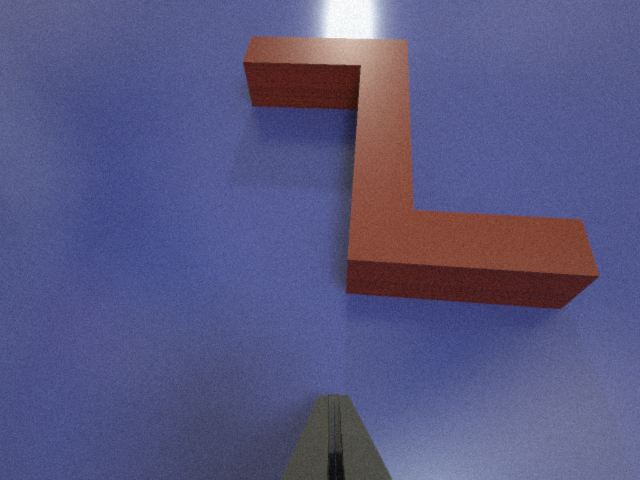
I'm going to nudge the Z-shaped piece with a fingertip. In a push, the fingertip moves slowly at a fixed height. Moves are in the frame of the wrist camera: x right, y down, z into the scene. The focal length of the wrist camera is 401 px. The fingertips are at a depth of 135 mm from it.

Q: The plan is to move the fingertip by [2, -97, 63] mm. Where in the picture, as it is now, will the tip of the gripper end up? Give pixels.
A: [334, 160]

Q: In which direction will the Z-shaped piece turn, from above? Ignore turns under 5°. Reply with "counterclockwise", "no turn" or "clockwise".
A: no turn
